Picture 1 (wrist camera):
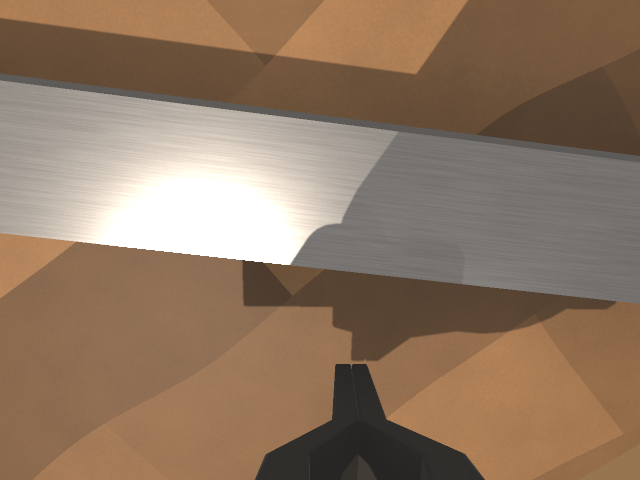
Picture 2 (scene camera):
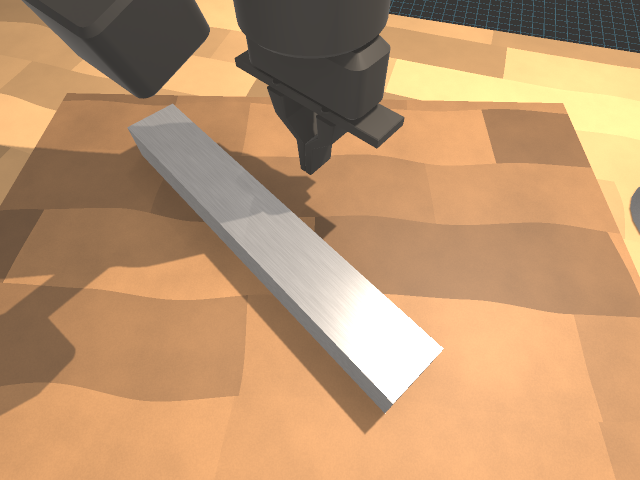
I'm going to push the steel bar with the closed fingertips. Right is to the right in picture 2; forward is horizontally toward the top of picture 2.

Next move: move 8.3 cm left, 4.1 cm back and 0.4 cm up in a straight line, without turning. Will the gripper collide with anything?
Yes.
